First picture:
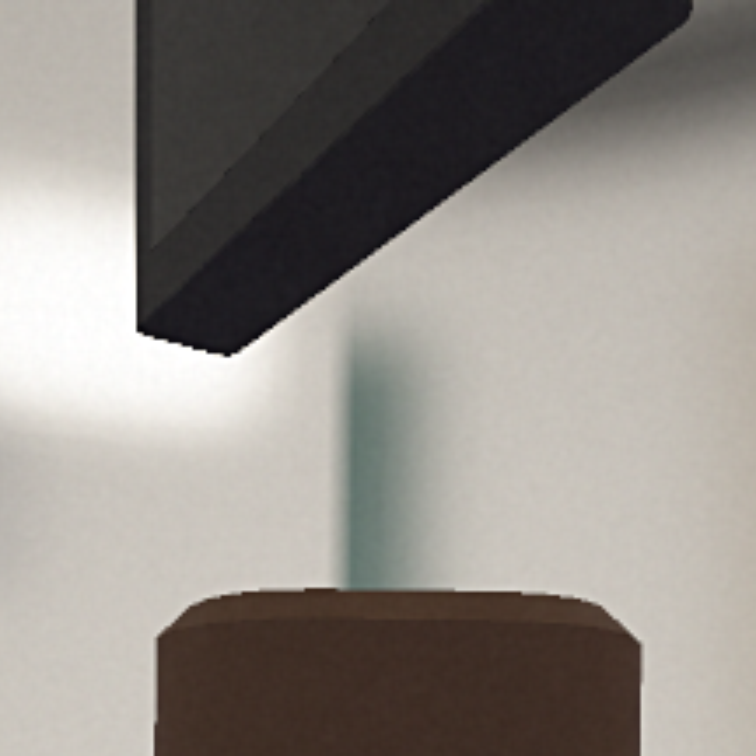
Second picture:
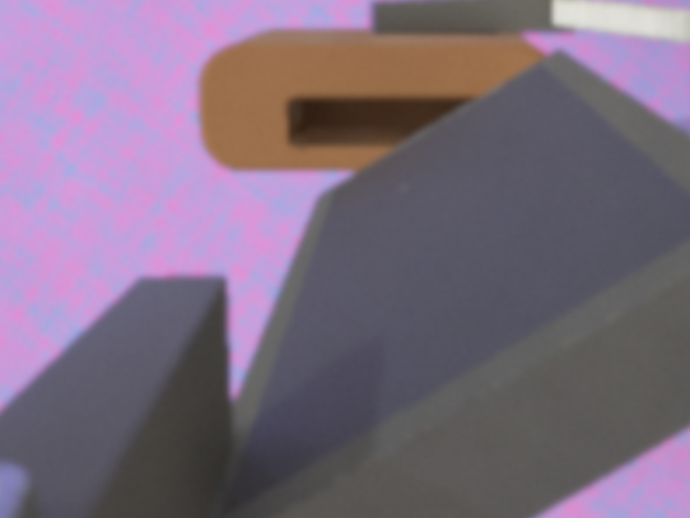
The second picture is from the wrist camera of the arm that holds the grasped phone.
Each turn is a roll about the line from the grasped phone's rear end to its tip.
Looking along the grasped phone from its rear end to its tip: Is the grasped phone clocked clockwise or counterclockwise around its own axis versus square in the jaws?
counterclockwise
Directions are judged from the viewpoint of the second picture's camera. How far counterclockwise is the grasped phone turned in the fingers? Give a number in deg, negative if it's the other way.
31
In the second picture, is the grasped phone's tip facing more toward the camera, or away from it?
away
